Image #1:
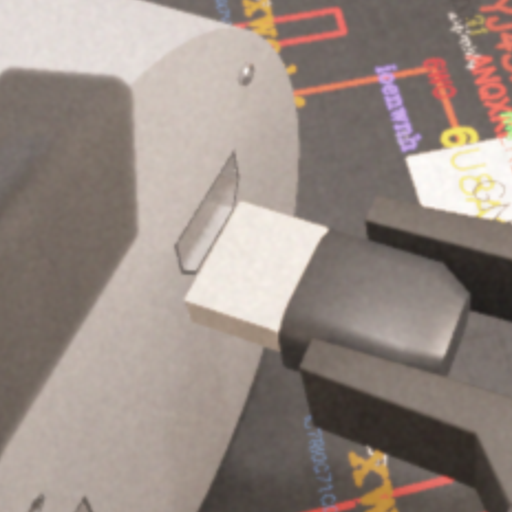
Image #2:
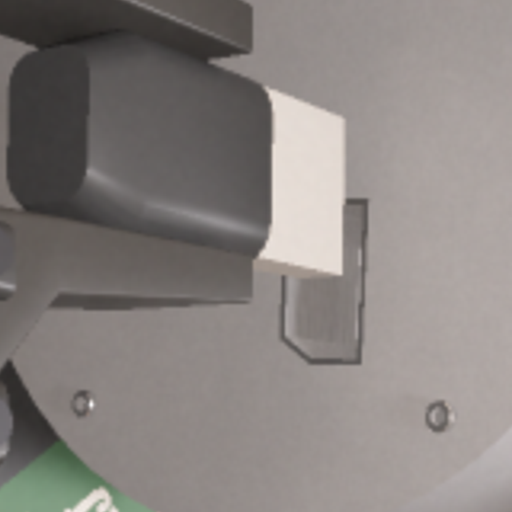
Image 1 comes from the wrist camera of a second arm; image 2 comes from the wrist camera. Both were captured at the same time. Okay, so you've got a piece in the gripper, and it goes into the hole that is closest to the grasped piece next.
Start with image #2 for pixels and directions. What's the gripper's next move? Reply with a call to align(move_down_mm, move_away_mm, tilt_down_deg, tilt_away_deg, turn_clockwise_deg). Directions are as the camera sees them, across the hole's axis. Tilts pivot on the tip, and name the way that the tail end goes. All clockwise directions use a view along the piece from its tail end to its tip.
align(10.4, -0.3, 0, 0, 2)
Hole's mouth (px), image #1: (210, 218)
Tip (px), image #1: (217, 267)
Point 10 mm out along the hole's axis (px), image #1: (259, 234)
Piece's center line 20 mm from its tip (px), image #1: (321, 301)
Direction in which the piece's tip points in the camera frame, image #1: [-0.94, -0.26, 0.21]
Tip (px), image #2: (307, 200)
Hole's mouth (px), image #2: (322, 282)
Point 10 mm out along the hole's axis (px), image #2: (276, 273)
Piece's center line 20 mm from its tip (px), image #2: (204, 171)
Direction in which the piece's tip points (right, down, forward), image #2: [0.46, 0.02, 0.89]
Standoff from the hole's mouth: 7 mm
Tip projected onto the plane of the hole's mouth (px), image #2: (337, 209)
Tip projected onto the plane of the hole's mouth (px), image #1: (182, 256)
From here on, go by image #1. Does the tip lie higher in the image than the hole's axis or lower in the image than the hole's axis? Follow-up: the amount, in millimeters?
8 mm lower
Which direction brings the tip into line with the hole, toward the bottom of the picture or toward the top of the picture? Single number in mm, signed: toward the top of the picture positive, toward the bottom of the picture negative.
8
